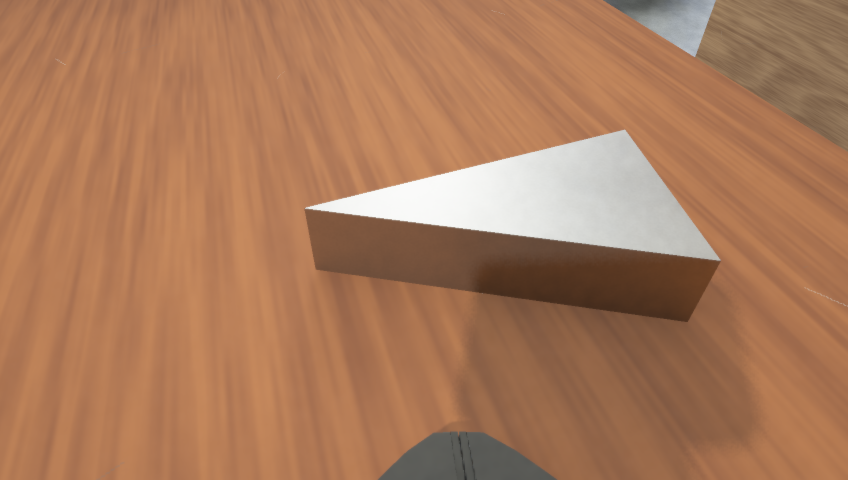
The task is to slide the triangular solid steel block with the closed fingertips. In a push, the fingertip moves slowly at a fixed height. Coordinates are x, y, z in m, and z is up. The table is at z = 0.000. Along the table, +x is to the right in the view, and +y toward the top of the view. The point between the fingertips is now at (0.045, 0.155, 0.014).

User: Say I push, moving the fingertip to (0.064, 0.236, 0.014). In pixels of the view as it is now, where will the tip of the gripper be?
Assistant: (502, 220)

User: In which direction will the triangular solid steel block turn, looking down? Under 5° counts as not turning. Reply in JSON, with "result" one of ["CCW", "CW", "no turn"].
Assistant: {"result": "CW"}
